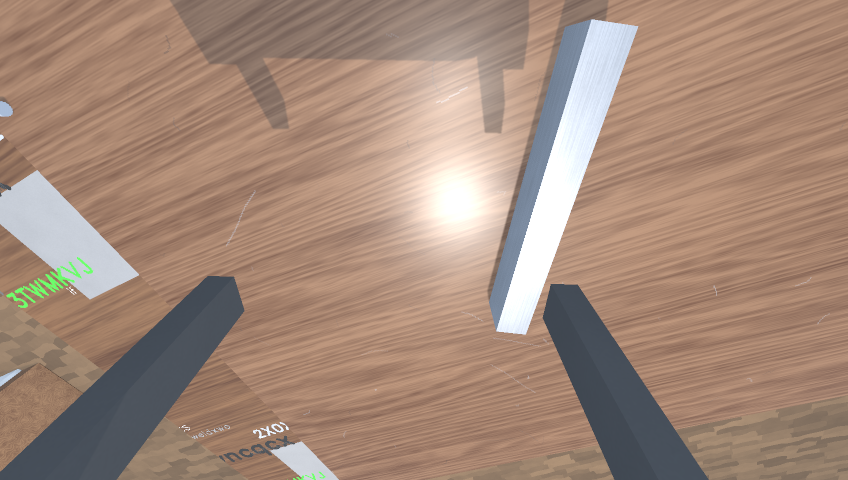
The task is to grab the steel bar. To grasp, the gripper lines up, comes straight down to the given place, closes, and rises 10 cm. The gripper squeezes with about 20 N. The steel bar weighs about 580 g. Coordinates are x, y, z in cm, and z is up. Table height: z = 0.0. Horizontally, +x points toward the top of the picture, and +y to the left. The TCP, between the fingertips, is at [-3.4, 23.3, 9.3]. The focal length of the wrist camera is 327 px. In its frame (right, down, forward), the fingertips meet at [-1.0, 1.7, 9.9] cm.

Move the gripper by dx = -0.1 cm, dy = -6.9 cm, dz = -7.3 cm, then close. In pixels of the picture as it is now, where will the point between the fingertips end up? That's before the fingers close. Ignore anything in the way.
[546, 207]

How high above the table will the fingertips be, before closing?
2.1 cm

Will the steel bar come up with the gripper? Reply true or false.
true
